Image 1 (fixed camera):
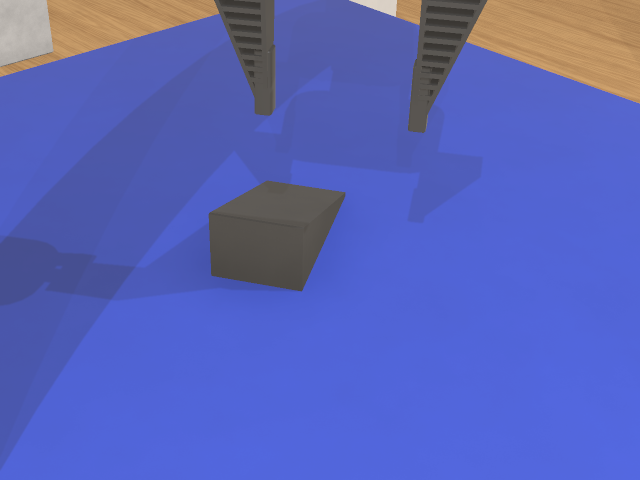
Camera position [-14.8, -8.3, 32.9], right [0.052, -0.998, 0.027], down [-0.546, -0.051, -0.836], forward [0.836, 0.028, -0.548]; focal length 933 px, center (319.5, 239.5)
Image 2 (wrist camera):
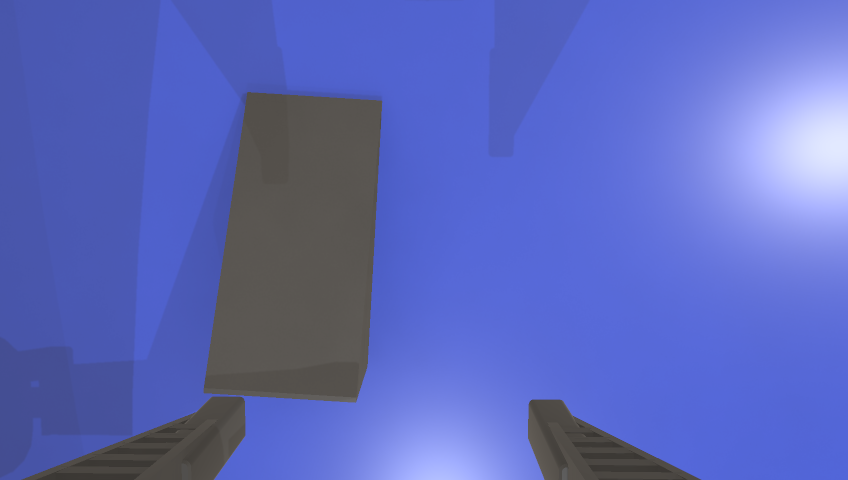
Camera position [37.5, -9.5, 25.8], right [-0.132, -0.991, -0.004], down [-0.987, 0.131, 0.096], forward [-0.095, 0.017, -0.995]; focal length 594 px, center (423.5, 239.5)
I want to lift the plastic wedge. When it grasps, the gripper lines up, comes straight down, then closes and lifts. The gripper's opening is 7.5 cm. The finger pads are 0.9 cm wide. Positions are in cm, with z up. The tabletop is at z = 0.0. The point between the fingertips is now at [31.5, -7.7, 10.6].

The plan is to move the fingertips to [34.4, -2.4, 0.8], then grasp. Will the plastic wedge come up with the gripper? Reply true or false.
false

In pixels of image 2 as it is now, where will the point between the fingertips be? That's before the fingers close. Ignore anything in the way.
[269, 277]

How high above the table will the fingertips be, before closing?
0.8 cm

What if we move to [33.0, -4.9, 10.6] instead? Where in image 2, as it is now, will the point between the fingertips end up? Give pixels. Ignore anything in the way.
[275, 378]
